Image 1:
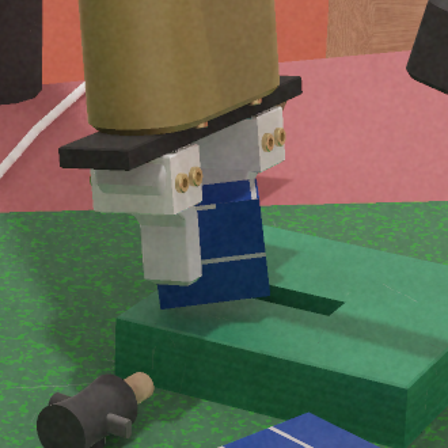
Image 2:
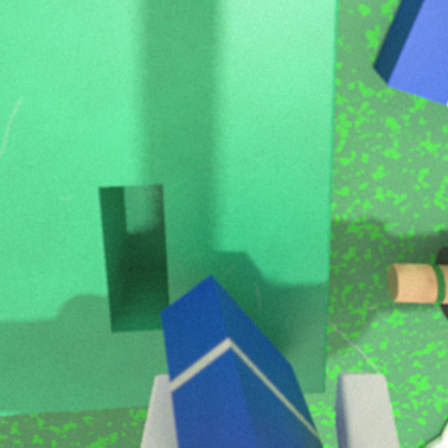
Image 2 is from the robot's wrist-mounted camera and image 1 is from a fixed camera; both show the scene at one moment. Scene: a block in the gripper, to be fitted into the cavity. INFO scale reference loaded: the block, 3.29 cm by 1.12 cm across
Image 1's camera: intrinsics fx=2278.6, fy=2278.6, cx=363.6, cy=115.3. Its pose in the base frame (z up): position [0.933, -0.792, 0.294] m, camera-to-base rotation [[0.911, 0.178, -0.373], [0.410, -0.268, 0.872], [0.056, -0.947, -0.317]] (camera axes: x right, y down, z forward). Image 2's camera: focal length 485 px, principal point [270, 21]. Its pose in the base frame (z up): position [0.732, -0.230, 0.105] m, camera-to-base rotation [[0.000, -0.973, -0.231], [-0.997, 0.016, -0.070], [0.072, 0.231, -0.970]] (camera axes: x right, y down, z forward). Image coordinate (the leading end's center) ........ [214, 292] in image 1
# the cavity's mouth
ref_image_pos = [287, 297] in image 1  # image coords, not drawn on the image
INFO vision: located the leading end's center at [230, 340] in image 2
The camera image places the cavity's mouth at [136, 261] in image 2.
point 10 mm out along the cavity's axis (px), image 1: [288, 267]
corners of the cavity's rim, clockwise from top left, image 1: [228, 292], [246, 279], [345, 302], [328, 316]
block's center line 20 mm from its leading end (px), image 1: [207, 236]
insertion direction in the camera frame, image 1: [-0.06, 0.95, 0.32]
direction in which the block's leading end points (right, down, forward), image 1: [0.07, 0.86, 0.51]
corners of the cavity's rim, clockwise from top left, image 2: [98, 186], [162, 184], [171, 329], [111, 332]
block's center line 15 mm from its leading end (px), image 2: [251, 415]
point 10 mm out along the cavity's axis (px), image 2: [125, 300]
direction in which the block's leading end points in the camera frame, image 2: [-0.31, -0.25, 0.92]
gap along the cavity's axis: 5.1 mm
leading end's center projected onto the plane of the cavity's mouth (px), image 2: [231, 319]
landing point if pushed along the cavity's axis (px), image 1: [214, 307]
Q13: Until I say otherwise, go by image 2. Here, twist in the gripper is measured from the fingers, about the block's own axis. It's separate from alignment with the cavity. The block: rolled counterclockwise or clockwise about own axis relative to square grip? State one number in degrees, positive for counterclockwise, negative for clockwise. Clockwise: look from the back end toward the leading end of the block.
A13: 30
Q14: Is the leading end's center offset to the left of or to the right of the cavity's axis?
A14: right
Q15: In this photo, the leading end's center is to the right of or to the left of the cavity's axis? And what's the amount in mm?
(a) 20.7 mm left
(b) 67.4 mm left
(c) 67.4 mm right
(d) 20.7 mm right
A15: d
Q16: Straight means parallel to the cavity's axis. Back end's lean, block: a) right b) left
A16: a
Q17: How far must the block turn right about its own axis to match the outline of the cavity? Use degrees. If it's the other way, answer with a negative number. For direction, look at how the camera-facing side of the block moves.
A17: 31
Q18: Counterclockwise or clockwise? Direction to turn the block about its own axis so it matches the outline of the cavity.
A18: clockwise
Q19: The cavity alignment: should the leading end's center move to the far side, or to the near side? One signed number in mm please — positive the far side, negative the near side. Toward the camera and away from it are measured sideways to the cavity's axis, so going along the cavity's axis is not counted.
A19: -12.5
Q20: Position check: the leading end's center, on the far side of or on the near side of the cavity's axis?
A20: far side
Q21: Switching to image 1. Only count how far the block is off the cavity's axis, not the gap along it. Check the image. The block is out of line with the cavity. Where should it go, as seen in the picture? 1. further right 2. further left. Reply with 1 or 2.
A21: 1
